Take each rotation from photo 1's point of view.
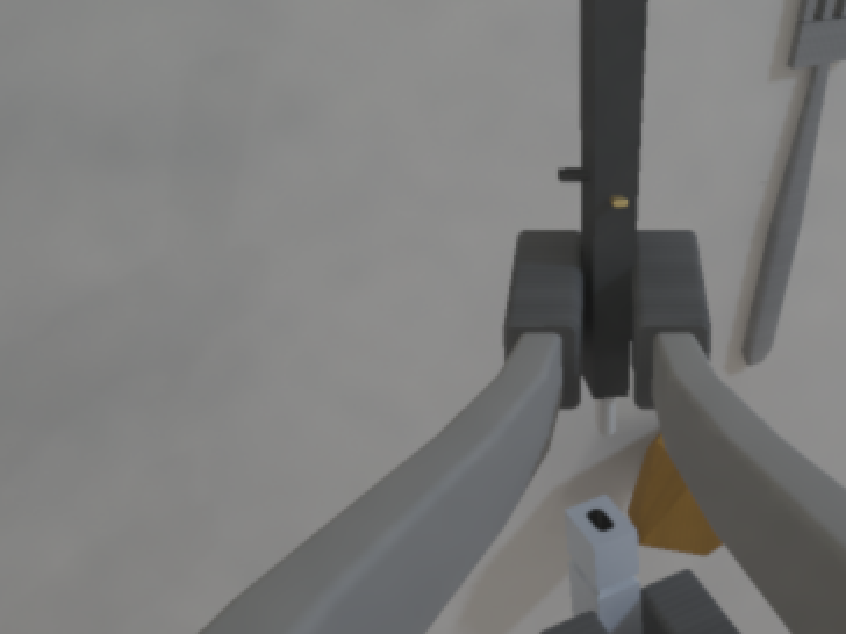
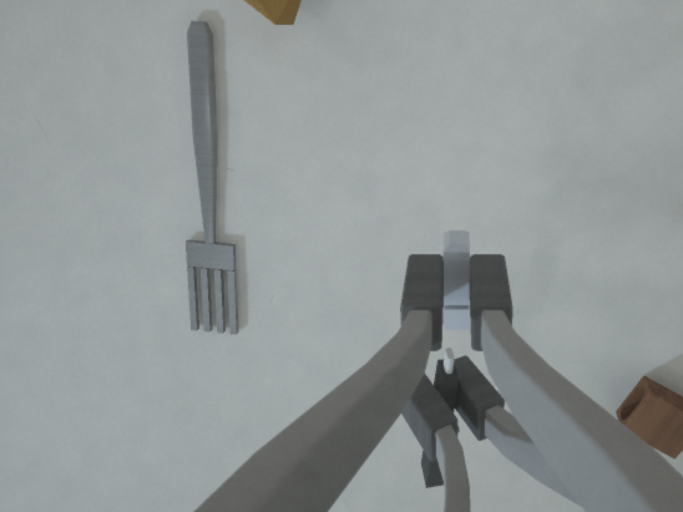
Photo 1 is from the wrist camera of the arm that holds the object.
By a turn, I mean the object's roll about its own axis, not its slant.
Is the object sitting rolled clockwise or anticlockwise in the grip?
anticlockwise
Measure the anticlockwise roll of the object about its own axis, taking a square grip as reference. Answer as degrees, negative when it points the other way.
13.7
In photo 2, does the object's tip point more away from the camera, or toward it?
toward
